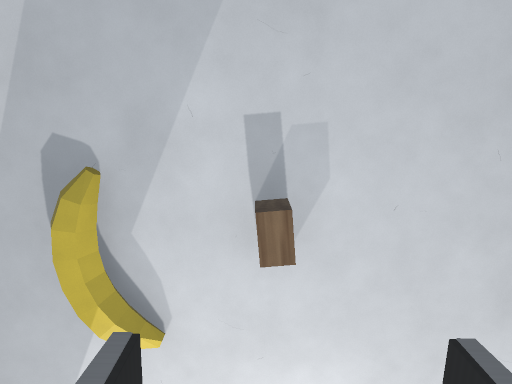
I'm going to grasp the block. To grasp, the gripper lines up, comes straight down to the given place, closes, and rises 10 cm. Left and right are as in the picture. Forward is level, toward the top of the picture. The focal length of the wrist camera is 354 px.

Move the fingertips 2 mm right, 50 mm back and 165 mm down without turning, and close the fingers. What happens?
The fingers miss it, and close on air.
